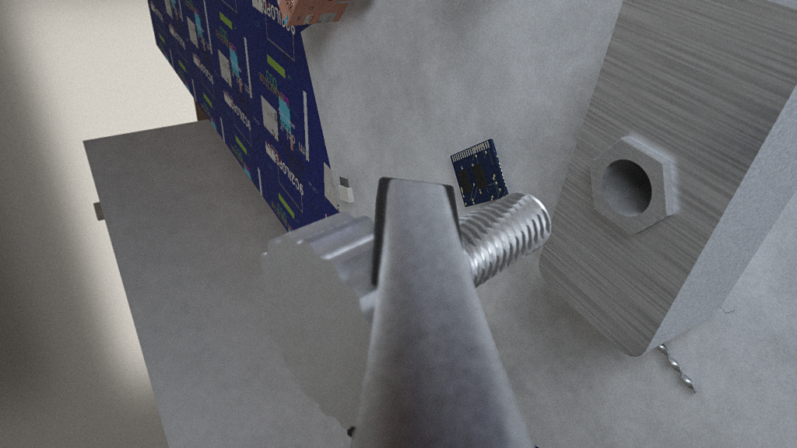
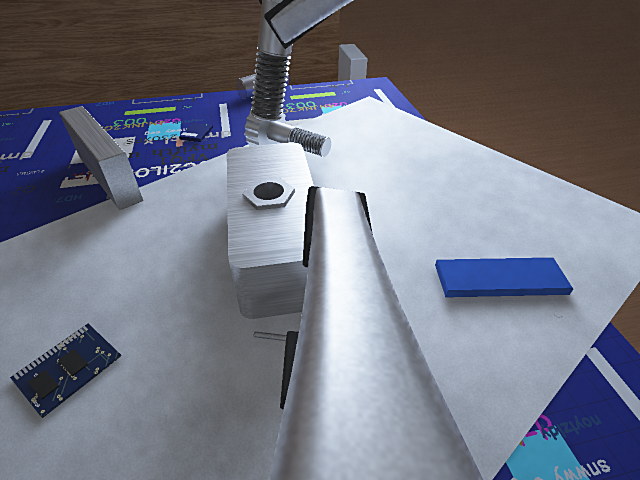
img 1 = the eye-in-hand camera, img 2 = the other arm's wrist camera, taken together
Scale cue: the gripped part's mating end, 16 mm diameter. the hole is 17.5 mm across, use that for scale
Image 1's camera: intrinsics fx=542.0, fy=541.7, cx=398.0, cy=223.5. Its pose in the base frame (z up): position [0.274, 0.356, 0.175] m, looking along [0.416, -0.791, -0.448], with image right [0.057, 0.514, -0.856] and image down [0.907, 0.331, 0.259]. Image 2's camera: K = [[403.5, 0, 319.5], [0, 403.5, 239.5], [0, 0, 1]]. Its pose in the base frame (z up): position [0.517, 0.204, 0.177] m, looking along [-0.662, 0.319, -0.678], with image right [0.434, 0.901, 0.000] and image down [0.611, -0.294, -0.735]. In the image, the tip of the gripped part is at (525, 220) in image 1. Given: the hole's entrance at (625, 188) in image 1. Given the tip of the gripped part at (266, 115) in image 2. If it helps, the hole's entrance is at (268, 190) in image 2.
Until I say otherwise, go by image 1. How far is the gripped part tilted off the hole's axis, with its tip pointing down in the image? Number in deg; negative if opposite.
-7

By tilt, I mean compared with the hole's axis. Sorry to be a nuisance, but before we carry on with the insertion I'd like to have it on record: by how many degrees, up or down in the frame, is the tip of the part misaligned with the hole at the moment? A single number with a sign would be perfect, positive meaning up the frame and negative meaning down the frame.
+7°

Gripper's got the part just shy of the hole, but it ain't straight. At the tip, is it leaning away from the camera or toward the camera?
Away

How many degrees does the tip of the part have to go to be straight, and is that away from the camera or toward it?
11°, toward the camera

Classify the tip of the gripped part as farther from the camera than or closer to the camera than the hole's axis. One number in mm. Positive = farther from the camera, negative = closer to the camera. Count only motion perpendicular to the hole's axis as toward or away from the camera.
-5

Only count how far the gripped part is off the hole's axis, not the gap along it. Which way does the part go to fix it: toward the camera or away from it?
Away from the camera, 5 mm.

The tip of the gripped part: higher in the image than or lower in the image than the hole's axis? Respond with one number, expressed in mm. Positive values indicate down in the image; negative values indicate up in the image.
-1
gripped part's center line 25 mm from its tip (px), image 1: (462, 255)
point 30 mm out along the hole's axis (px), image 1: (552, 213)
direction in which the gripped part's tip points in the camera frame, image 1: [0.72, -0.32, 0.62]
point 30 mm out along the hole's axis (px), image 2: (263, 143)
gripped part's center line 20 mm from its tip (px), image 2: (271, 74)
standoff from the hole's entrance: 43 mm
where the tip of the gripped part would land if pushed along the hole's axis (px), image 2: (272, 186)
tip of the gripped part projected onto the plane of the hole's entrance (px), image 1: (637, 182)
